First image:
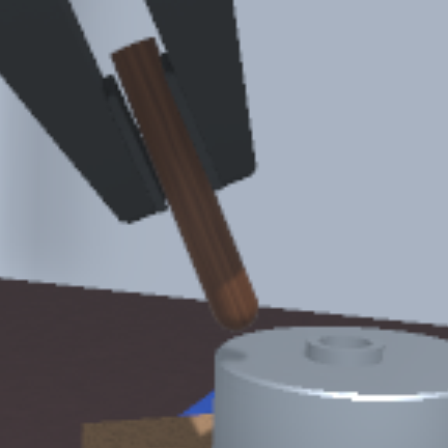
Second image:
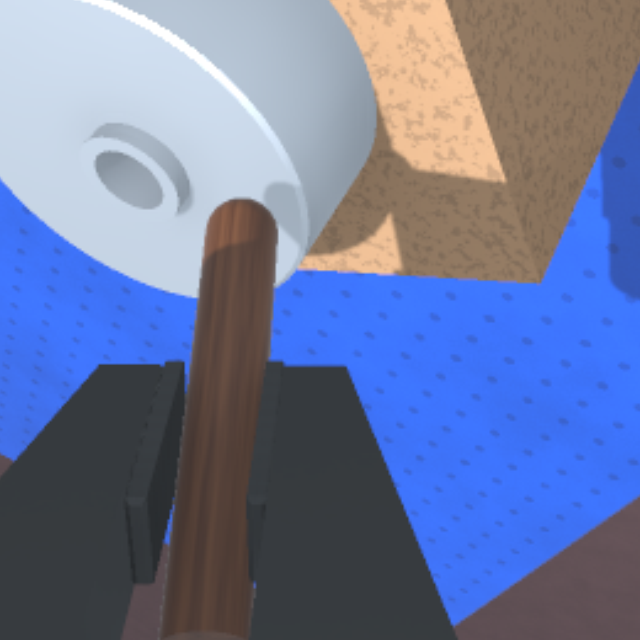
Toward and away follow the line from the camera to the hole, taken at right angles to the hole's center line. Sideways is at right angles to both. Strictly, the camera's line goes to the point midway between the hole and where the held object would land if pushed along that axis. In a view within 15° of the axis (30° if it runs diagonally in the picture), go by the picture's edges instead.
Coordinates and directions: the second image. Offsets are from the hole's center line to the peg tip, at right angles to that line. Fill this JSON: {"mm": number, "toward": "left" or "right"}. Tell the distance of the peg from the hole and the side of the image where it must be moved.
{"mm": 12, "toward": "left"}
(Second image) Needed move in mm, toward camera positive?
-15 mm
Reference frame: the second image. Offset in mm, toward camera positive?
15 mm
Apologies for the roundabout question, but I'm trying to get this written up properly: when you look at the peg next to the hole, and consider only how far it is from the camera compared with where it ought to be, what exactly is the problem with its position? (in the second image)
It's too close to the camera
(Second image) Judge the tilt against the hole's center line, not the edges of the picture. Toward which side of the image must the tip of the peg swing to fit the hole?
Right
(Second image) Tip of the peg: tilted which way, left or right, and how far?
22° to the left
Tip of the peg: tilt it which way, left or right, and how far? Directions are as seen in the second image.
22° to the right
